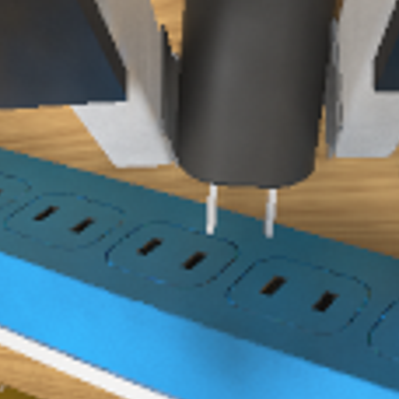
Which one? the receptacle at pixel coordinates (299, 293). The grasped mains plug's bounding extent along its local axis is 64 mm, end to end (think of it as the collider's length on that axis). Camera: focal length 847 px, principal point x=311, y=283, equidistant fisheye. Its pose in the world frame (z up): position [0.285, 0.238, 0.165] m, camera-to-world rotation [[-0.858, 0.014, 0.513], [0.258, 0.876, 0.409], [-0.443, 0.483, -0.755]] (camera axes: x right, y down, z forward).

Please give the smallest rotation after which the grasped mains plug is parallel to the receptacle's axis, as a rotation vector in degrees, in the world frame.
[-1, 0, 4]

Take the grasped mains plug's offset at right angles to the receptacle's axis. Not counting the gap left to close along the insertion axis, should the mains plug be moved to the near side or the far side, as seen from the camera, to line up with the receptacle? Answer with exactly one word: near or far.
near

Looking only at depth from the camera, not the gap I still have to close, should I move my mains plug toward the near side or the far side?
Toward the near side.

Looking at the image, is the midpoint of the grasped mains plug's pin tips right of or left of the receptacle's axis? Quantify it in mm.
Left, 13 mm

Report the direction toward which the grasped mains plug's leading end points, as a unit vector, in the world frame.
[0.40, 0.92, 0.02]

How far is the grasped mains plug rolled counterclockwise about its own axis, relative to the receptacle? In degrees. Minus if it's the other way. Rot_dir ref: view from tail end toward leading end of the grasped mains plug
31

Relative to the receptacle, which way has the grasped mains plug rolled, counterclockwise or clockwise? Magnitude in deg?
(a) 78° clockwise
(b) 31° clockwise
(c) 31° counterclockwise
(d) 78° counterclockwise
c

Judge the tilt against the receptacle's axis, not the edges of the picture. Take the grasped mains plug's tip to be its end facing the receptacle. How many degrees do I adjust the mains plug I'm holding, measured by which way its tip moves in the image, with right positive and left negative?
4°

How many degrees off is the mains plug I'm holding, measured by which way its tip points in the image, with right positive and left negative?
-4°

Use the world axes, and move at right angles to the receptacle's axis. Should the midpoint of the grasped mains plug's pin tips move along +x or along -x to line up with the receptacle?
-x

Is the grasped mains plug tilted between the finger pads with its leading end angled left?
Yes

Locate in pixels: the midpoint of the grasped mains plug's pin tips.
x=239, y=228

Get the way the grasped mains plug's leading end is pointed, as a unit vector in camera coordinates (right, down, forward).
[-0.11, 0.82, 0.56]

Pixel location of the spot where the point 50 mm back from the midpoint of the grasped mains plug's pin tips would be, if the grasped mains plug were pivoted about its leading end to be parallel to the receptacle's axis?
x=239, y=7
